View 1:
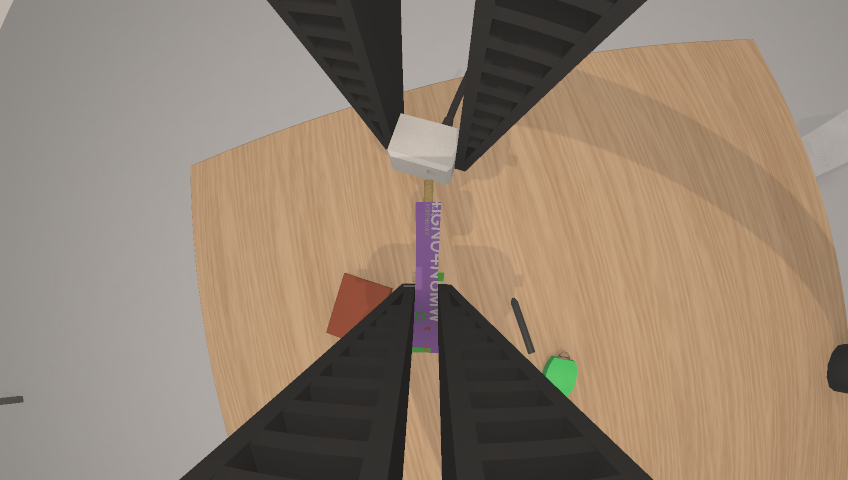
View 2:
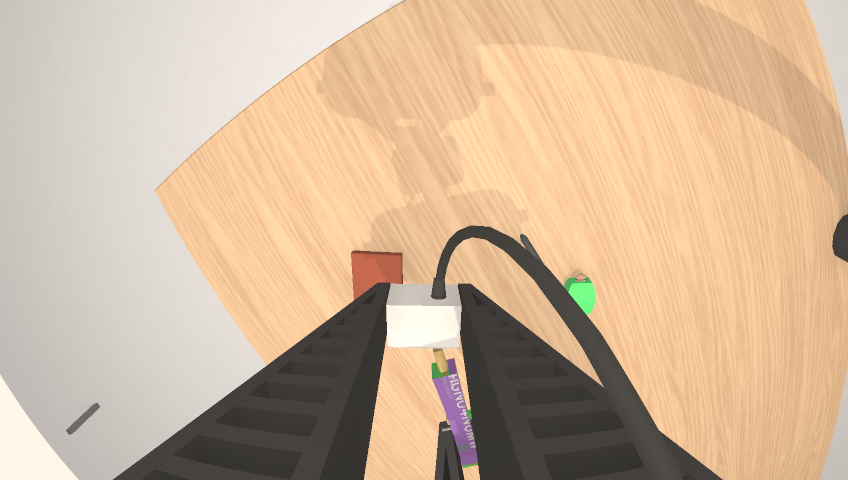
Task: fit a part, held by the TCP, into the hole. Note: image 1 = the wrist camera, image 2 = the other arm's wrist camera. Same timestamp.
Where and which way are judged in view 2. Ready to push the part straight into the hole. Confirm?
No. Tilt the part's tail end 16 degrees left, pivoting on its leading end. Then guide it straight in.
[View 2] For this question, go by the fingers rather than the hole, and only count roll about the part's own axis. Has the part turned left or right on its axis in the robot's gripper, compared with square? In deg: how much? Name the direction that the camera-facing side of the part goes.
Hard to tell from this view: somewhere between 6 degrees left and 30 degrees right. I'd look again from closer, or from another side.
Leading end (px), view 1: (428,181)
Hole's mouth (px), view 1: (431,172)
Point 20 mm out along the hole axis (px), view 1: (414,226)
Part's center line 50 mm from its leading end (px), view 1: (425,328)
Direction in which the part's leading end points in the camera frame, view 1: [0.02, -0.99, 0.16]
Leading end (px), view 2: (437,348)
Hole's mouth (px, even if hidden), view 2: (437,339)
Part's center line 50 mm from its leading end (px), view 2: (468,445)
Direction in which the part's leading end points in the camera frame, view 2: [-0.27, -0.93, -0.27]
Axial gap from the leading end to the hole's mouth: 3 mm
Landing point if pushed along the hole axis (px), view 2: (437,340)
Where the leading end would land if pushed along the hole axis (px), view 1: (431,172)
